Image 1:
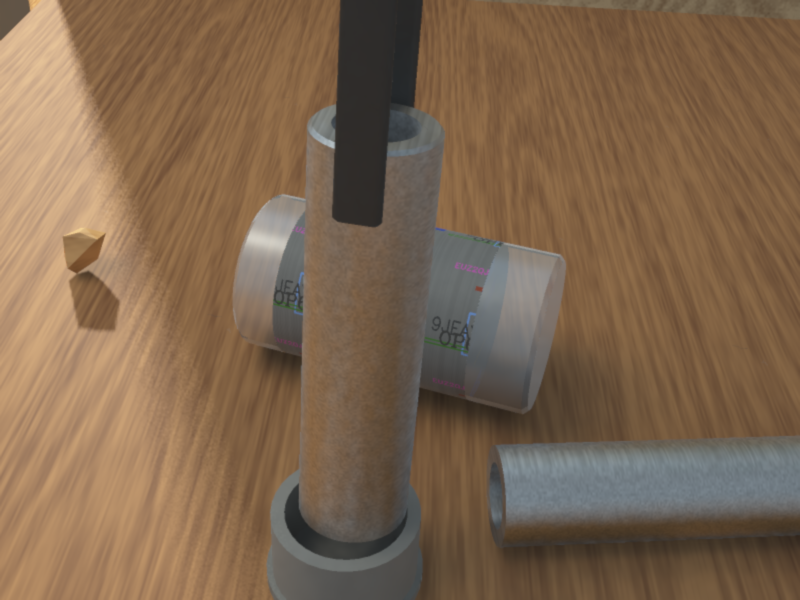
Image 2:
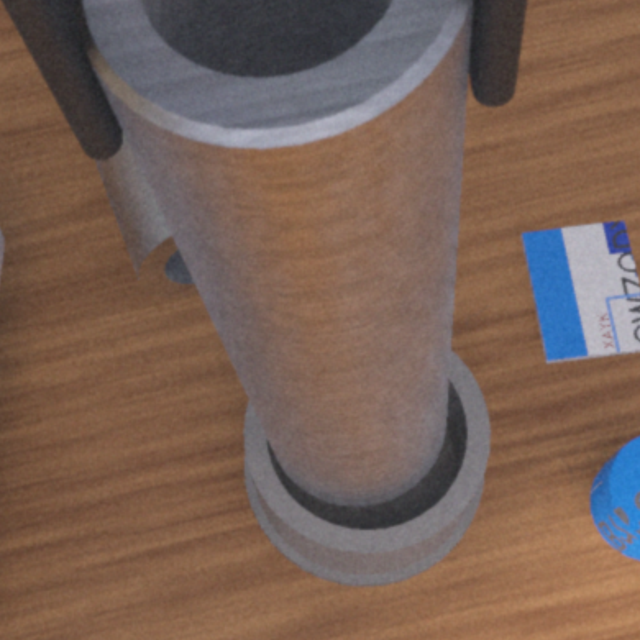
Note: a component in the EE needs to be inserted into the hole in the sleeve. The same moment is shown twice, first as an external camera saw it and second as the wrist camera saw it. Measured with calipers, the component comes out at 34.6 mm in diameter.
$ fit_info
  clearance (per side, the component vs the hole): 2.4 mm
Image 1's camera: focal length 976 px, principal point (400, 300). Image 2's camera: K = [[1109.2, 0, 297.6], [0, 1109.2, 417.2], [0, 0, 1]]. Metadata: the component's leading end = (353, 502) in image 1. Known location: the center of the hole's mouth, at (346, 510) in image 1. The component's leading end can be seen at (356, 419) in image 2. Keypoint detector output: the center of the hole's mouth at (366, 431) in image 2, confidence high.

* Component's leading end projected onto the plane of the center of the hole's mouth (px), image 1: (352, 507)

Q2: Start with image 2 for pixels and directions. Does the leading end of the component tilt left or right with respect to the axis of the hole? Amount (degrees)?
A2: Right, 4°

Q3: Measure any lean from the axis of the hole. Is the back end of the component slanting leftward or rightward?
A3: It slants leftward.

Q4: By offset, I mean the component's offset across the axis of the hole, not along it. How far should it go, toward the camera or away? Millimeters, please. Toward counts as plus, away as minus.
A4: +1.5 mm

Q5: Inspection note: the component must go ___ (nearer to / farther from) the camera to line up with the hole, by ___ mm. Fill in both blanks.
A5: Nearer to, 1.5 mm
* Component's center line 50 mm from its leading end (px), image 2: (337, 320)
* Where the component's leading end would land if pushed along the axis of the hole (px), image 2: (356, 423)
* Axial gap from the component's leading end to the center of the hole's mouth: 0.23 cm
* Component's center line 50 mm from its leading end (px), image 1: (360, 376)
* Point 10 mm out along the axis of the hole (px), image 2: (367, 415)

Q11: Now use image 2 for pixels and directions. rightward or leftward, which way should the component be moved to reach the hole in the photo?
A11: rightward

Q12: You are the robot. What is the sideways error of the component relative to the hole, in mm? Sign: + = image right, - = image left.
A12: -2.0 mm

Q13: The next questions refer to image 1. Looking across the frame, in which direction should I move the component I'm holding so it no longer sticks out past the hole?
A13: To the left.
